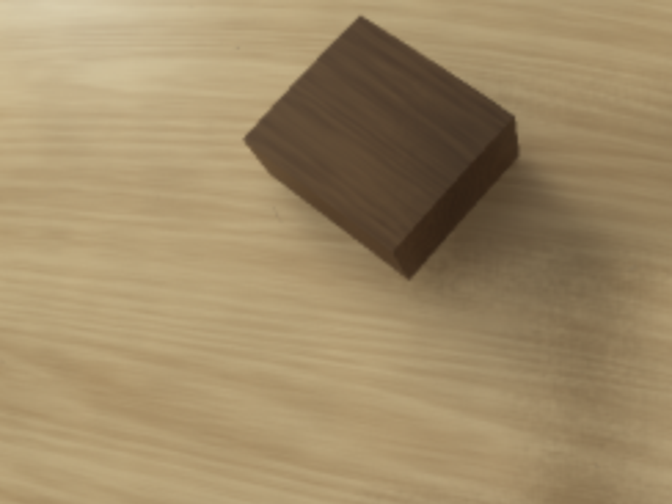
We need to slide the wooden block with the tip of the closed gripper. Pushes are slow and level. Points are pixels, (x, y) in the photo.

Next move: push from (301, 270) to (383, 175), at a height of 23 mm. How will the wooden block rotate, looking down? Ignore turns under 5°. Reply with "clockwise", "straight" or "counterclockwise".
counterclockwise
